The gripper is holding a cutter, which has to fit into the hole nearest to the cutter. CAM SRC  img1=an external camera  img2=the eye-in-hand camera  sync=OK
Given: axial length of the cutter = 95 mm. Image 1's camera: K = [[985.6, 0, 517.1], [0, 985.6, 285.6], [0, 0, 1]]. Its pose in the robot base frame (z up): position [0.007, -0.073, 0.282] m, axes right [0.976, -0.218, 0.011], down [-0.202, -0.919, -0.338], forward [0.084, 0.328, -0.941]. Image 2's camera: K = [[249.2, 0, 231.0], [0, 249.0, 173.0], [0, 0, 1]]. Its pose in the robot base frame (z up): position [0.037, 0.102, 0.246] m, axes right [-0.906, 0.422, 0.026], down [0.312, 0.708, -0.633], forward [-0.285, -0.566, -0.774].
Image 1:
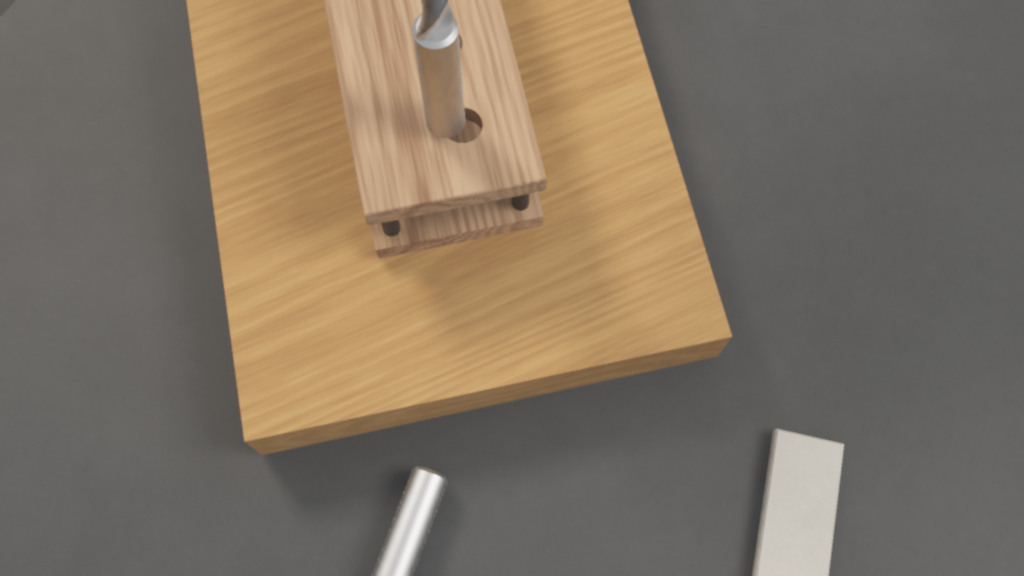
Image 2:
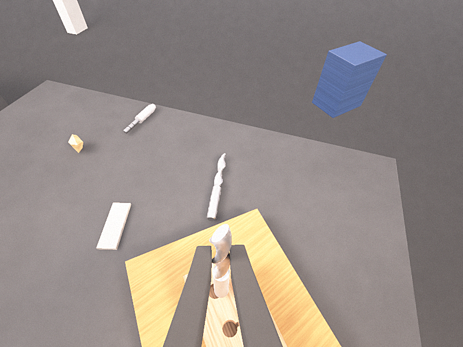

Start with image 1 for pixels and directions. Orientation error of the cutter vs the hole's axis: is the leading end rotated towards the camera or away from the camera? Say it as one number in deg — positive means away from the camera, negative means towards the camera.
-0.4

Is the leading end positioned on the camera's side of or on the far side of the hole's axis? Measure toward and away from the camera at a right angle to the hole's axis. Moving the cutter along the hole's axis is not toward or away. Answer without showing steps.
Far side

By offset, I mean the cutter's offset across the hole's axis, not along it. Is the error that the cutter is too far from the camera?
Yes
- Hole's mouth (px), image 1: [462, 125]
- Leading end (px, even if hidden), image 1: [445, 122]
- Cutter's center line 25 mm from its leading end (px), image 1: [439, 70]
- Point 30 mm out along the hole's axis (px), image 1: [457, 62]
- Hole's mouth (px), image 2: [215, 290]
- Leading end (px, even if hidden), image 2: [221, 290]
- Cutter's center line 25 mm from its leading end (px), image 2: [221, 280]
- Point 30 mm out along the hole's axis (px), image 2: [213, 278]
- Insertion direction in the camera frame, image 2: [-0.03, 0.63, 0.77]
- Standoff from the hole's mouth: 0.0002 m
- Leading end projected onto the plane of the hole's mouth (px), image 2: [221, 290]
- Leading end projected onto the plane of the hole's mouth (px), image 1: [445, 122]
